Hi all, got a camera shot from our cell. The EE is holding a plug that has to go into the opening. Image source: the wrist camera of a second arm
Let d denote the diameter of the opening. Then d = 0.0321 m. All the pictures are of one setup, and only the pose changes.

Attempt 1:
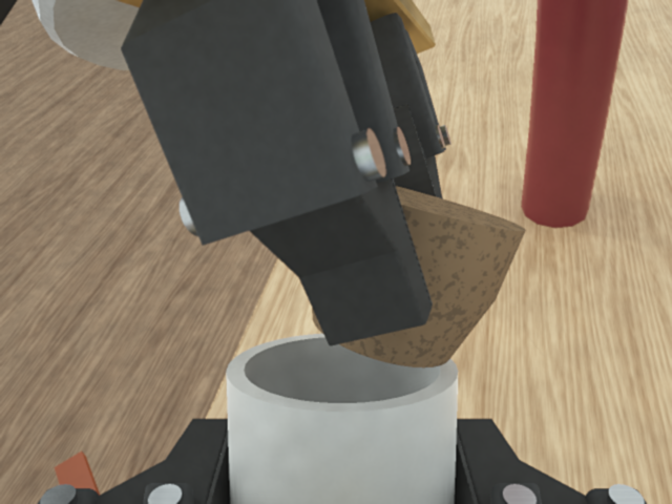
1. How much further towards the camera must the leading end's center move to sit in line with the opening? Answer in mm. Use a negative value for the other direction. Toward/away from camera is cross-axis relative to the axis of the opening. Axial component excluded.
1.9
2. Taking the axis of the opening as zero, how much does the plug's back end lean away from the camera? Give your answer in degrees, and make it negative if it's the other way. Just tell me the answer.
-4
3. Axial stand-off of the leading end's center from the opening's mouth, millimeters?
4.7 mm

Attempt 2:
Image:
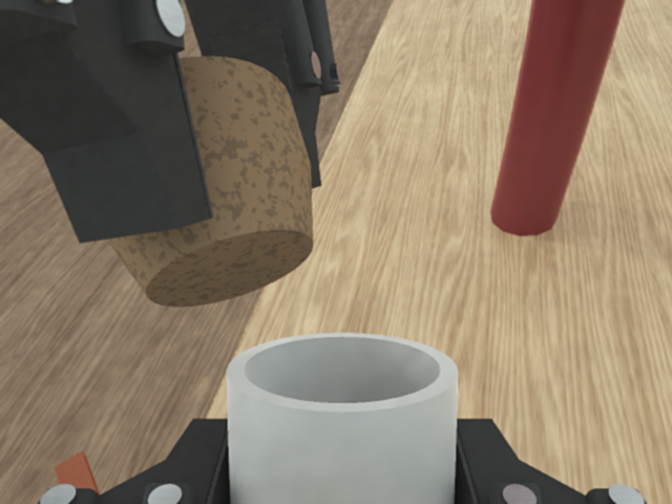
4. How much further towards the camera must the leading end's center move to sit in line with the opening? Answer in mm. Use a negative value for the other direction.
-10.1
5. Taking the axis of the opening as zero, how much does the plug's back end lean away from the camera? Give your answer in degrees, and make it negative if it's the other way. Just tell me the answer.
28
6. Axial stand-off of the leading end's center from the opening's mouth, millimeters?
17.5 mm

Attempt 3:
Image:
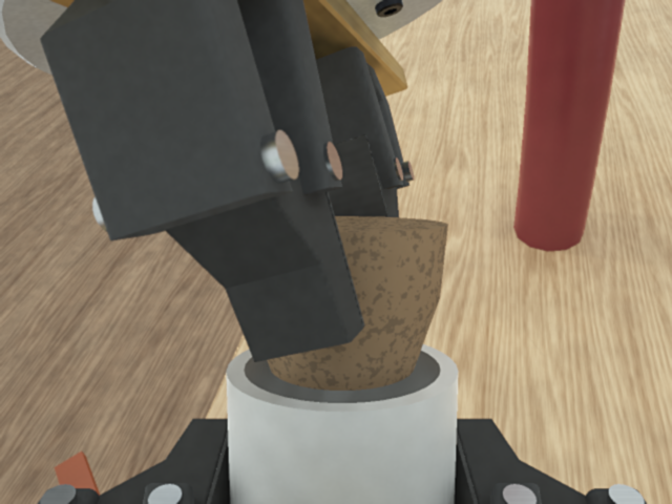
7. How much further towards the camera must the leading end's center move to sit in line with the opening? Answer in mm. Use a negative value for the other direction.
0.0
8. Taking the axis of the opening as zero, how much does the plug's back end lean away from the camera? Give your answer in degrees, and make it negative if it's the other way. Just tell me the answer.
0
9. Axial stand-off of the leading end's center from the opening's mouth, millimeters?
0.1 mm

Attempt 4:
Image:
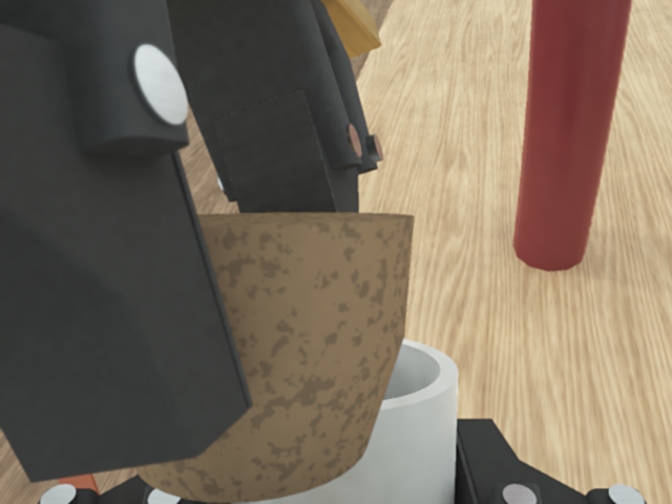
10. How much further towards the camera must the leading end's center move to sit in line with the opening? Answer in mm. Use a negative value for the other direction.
-32.2
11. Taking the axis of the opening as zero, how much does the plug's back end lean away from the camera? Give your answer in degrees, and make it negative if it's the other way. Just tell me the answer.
2
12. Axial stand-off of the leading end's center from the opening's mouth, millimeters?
3.1 mm

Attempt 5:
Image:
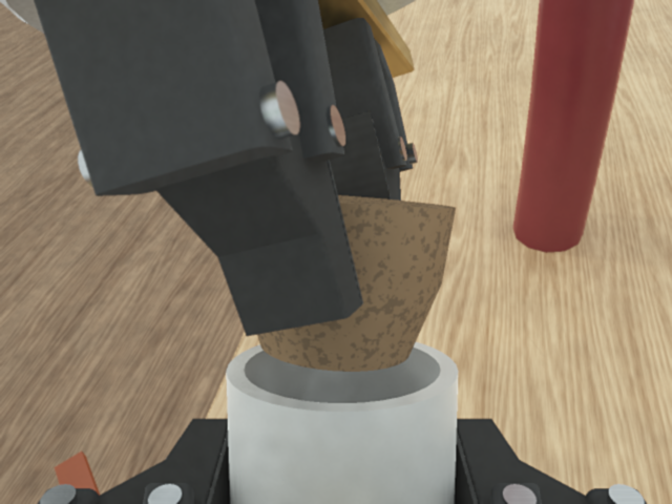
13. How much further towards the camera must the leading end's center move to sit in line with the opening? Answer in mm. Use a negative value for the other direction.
-2.9
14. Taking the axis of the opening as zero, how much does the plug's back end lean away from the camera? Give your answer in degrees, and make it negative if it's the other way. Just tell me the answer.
0
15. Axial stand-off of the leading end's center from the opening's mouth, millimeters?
4.1 mm

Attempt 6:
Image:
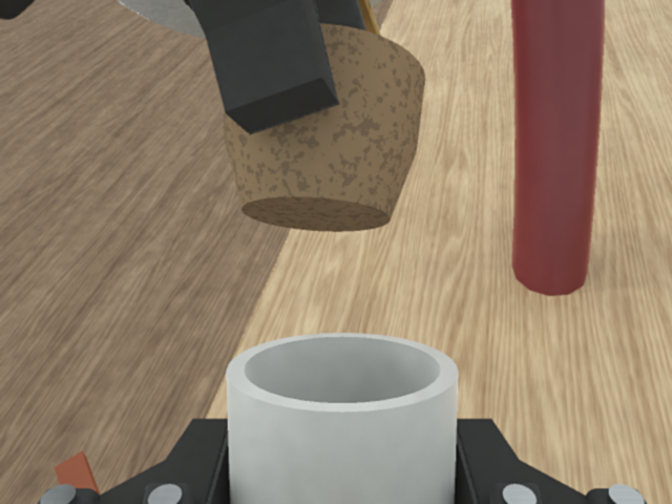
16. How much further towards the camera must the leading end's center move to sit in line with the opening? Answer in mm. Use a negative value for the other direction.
0.9
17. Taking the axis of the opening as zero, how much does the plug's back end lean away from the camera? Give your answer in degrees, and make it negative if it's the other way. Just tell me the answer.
17
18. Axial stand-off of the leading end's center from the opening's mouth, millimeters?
24.4 mm

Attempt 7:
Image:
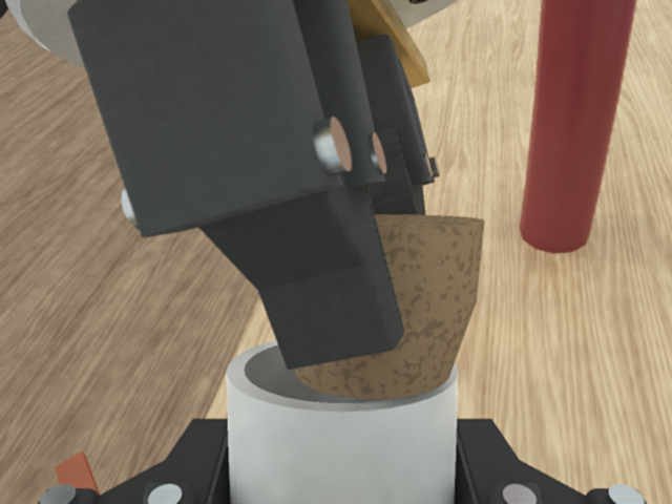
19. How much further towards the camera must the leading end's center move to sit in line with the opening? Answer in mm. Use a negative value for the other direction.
-4.8
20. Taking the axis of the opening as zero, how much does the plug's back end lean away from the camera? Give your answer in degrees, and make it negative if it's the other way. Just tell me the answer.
0
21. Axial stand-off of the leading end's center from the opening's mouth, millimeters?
0.8 mm

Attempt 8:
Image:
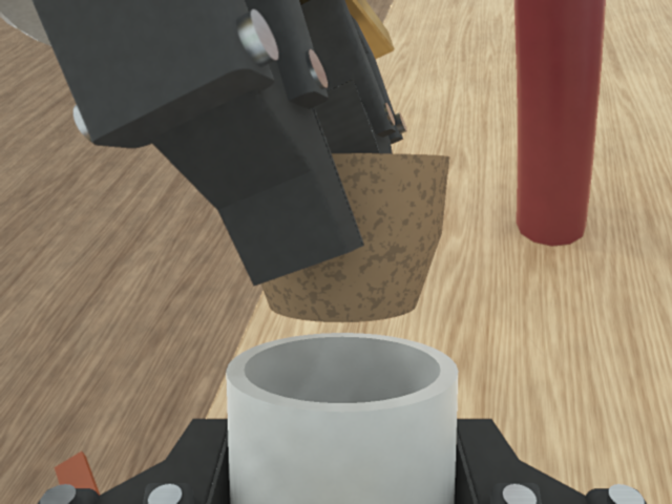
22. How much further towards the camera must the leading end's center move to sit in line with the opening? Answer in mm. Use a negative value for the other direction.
0.0
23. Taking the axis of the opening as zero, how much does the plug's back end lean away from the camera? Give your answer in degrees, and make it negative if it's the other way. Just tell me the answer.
0
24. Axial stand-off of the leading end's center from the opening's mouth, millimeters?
10.3 mm
